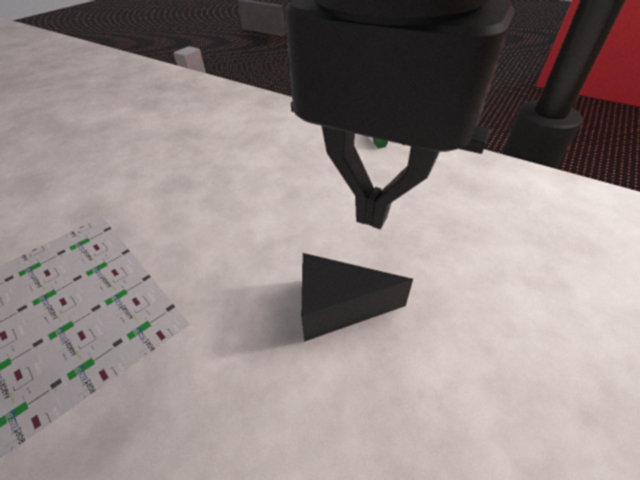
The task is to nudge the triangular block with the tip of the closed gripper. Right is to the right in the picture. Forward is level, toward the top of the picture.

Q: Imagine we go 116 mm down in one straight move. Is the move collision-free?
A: No
